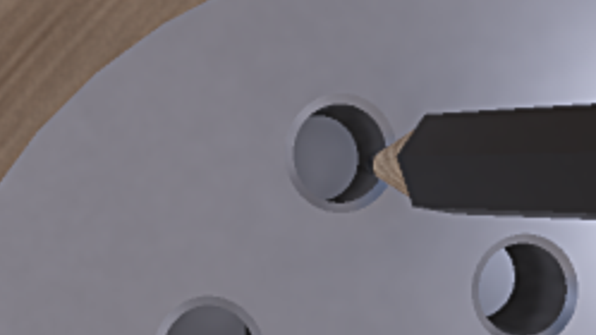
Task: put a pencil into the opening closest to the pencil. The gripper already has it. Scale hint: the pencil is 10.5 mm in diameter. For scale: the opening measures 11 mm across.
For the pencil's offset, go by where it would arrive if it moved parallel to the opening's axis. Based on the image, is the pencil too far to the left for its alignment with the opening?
No
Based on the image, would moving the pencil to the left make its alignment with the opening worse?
No
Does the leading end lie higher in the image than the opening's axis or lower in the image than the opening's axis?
lower
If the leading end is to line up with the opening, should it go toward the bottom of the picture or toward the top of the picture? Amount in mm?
up, 1.4 mm
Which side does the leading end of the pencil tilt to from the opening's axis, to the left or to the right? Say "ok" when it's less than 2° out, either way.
left
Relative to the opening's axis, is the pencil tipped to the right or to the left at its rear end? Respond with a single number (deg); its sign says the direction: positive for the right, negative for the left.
20
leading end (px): x=369, y=165
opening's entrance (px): x=341, y=153
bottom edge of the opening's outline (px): x=341, y=203
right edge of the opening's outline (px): x=387, y=153
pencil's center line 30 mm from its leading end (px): x=520, y=163
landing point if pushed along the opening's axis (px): x=363, y=166
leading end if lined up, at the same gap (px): x=346, y=151
